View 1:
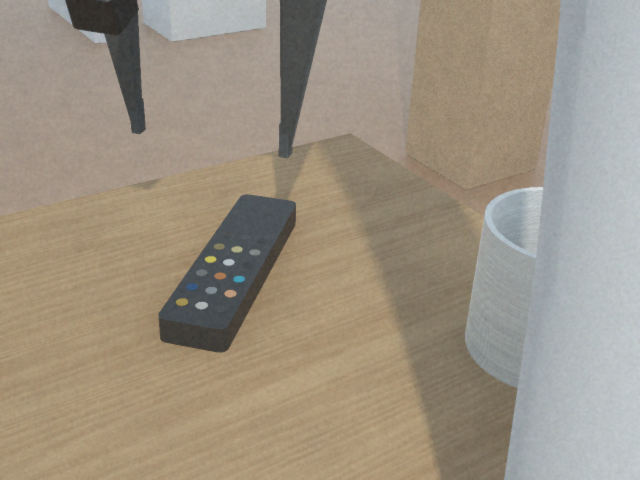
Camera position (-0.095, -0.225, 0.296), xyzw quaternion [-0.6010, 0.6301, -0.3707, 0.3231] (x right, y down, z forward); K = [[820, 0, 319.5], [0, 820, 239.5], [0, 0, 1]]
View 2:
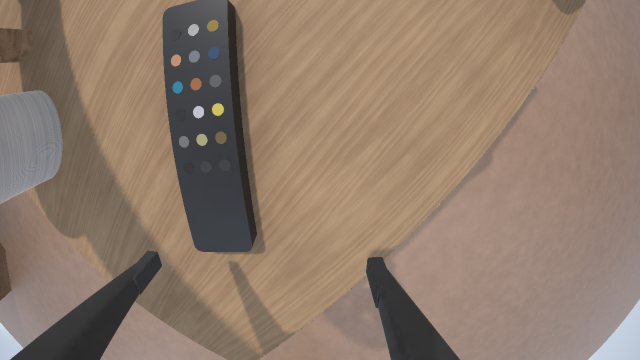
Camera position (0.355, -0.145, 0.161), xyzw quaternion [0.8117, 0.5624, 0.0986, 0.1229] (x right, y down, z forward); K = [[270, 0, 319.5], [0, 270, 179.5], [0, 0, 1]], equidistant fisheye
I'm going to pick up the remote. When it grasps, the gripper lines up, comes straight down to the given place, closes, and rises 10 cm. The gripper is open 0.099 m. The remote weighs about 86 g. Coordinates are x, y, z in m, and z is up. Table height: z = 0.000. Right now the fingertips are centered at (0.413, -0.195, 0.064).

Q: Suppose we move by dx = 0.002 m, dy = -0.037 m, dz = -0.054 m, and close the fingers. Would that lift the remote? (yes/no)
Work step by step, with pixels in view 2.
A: Open fingertips: (161, 230) and (297, 235)
Their height above the table: 0.010 m
Way in: clear.
The fingers overlap it by 0.006 m from their tips.
Width at the pads: 0.041 m
Once gripped, the pads press on it head-on.
Weight: about 86 g
Center of mass: (206, 130), 0.068 m horizontally from the middle of where it's gripped
The pads can hold that.
Answer: yes

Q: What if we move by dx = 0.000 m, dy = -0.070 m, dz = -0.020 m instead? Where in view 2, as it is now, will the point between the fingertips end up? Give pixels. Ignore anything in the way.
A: (164, 271)
